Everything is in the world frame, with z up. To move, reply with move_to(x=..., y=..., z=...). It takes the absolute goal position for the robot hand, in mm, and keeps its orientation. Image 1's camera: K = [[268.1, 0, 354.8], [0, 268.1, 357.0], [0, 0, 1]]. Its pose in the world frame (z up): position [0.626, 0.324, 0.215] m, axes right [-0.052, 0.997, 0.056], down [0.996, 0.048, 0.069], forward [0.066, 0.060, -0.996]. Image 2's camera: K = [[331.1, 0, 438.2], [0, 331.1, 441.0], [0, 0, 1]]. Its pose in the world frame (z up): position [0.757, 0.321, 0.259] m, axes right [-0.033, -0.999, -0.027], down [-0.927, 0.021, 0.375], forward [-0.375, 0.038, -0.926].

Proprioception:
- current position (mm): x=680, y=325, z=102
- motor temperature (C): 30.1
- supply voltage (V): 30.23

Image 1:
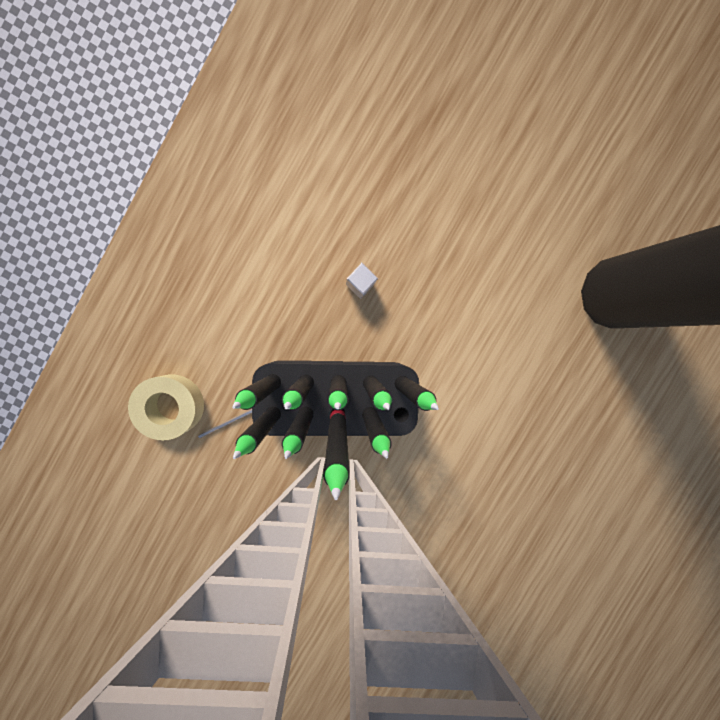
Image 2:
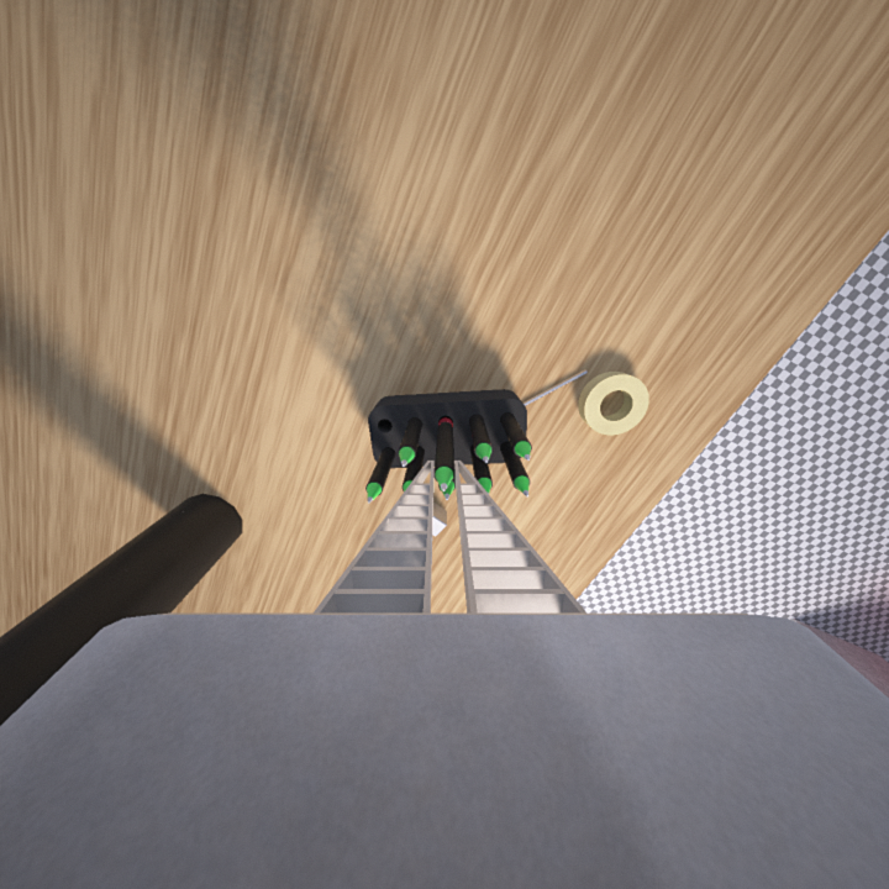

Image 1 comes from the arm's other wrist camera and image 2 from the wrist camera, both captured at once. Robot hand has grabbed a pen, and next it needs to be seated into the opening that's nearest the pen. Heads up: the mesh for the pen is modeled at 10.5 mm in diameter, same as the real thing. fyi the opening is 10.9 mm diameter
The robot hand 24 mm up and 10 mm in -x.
move_to(x=670, y=325, z=126)
